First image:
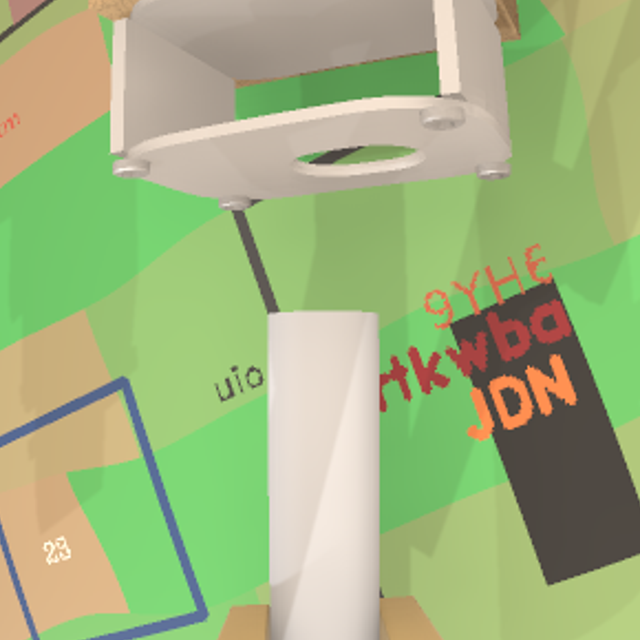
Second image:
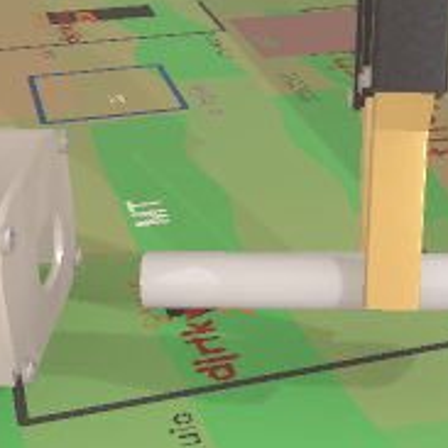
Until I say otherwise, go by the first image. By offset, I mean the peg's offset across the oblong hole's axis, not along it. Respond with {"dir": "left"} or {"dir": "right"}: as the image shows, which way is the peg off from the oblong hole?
{"dir": "left"}
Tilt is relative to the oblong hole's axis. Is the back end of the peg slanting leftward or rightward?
It slants leftward.
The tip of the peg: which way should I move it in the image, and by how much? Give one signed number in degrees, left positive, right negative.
2°
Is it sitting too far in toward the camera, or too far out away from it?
Too far out away from it
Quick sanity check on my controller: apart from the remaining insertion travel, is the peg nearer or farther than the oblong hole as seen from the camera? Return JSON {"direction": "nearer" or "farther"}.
{"direction": "farther"}
